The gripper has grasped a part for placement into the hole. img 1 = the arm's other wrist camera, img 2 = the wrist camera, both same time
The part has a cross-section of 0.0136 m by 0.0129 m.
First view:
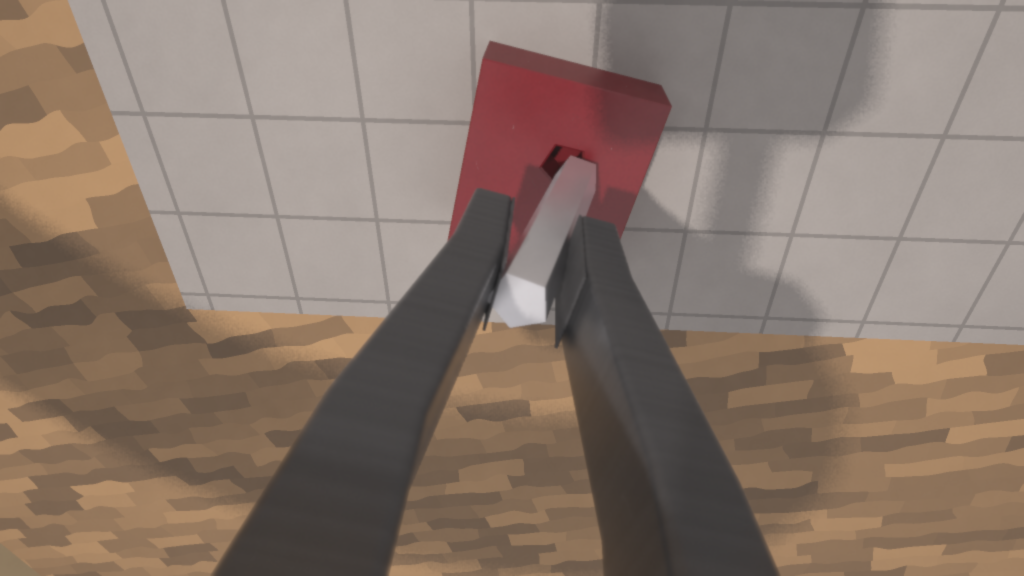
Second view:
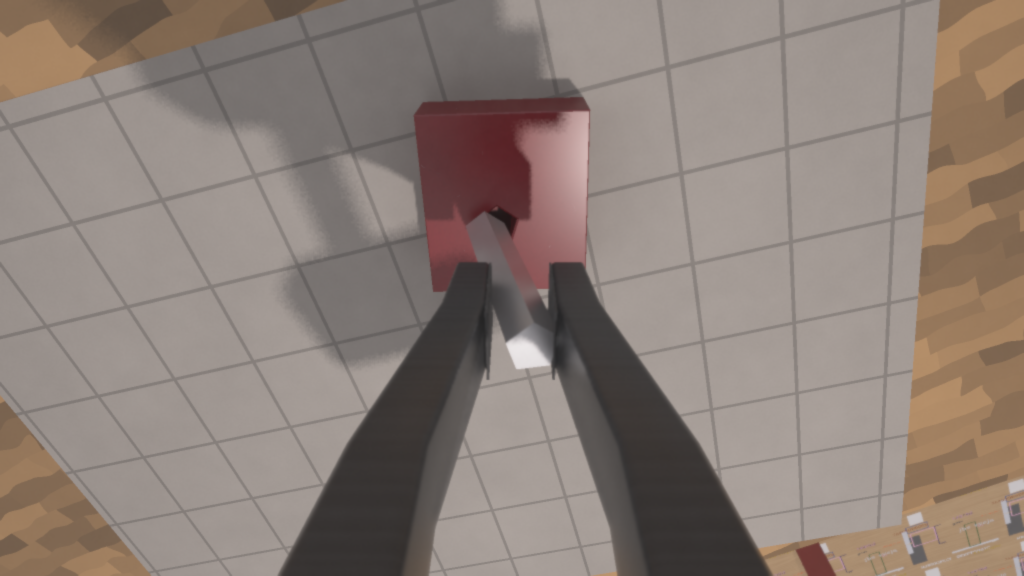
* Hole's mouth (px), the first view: (564, 166)
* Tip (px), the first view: (577, 176)
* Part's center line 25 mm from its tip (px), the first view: (562, 208)
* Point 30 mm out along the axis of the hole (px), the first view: (565, 210)
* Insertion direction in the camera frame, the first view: [0.06, -0.57, 0.82]
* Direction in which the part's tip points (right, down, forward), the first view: [0.25, -0.51, 0.82]
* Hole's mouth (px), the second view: (497, 226)
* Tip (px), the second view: (485, 230)
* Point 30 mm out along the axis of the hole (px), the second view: (495, 262)
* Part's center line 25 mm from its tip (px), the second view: (497, 260)
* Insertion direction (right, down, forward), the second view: [0.00, -0.47, 0.88]
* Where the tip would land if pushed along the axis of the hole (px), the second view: (485, 225)
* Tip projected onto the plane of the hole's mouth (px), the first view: (577, 170)

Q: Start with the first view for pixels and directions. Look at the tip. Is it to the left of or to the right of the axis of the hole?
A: Right

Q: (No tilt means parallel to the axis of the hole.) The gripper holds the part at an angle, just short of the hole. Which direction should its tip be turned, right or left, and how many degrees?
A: Left, 11 degrees

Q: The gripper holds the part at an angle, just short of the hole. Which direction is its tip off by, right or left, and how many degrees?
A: Right, 11 degrees

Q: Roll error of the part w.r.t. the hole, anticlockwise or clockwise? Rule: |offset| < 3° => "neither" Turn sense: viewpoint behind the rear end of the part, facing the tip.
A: neither

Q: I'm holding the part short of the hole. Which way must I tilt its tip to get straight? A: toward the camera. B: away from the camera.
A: A

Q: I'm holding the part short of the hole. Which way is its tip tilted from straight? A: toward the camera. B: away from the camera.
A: B

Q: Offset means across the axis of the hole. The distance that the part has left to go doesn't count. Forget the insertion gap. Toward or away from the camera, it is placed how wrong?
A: Too far away from the camera
